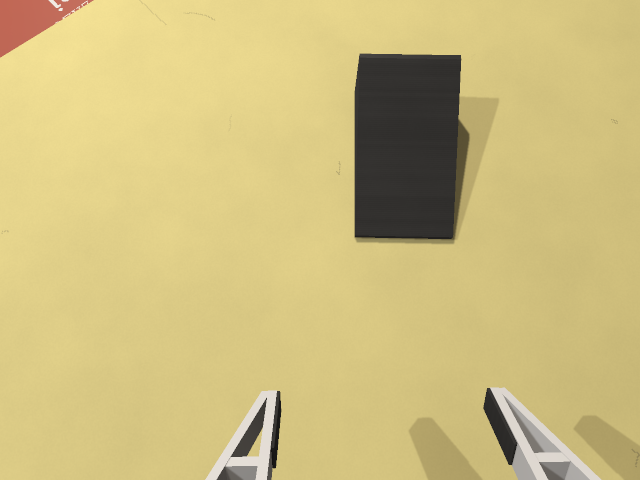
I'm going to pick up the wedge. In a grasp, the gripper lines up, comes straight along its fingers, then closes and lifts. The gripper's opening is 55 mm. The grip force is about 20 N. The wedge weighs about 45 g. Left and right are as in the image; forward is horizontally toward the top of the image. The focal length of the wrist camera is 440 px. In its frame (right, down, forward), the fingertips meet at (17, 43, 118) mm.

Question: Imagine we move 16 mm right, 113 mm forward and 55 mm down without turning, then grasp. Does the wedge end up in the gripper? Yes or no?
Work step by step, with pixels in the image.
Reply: Open fingertips: (332, 128) and (452, 126)
Their height above the table: 5 mm
Way in: clear.
The fingers overlap it by 18 mm from their tips.
Width at the pads: 41 mm
Once gripped, the pads press on it head-on.
Weight: about 45 g
Center of mass: (403, 133)
The pads can hold that.
Answer: Yes
